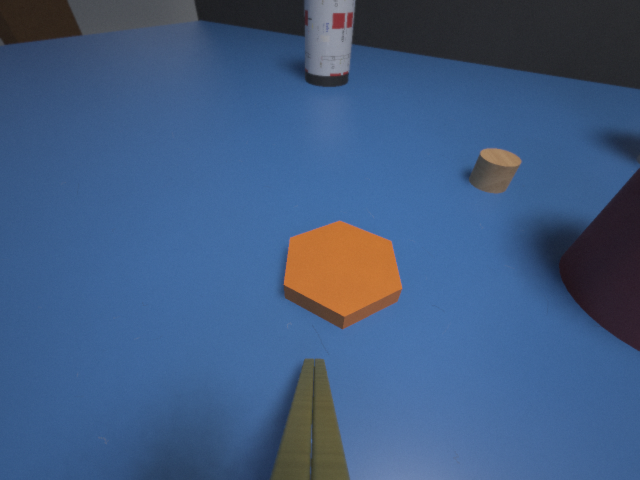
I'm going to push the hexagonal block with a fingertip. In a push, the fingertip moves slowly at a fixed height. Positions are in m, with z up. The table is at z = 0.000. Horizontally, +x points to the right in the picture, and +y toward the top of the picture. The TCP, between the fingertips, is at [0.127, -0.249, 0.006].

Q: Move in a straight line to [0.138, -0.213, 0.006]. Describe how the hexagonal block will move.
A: It slides along with almost no turn.

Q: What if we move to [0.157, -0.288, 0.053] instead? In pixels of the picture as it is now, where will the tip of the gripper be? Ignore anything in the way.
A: [438, 443]

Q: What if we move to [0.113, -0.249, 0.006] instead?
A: [283, 363]

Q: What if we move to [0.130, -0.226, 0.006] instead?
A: [320, 317]

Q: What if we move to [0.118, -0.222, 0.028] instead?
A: [296, 283]

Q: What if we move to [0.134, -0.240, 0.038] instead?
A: [335, 305]
